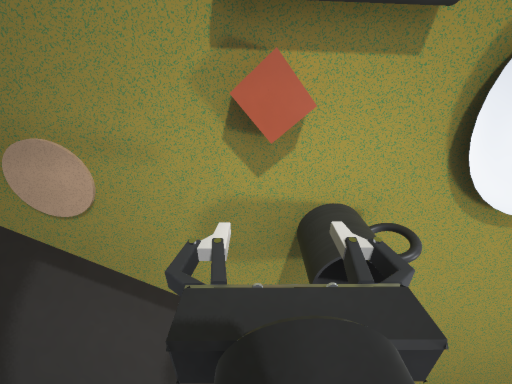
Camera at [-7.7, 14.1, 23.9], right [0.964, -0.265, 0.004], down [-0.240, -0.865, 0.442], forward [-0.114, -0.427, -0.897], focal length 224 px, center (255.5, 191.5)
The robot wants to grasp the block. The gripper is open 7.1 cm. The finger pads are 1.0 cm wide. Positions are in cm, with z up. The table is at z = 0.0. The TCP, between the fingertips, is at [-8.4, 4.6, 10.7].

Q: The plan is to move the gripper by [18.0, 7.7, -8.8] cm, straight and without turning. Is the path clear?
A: Yes.

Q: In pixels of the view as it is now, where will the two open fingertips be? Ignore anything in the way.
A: [418, 43] and [504, 42]

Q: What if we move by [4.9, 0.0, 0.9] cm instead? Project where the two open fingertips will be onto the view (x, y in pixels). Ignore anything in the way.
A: [301, 219] and [409, 218]

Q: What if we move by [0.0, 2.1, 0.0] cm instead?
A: [221, 203] and [326, 202]
